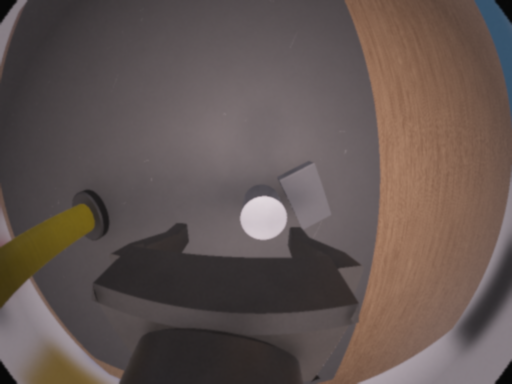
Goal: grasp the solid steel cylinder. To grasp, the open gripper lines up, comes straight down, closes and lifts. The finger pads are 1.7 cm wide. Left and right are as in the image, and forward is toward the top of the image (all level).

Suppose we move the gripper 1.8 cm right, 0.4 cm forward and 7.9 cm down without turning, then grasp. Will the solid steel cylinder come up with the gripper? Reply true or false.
true

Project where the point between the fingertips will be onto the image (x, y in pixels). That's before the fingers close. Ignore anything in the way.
[258, 201]

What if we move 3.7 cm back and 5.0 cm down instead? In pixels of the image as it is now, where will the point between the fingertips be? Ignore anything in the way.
[241, 245]

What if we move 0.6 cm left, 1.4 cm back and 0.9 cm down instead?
[231, 245]

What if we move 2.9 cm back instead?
[238, 267]

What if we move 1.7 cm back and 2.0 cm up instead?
[236, 269]
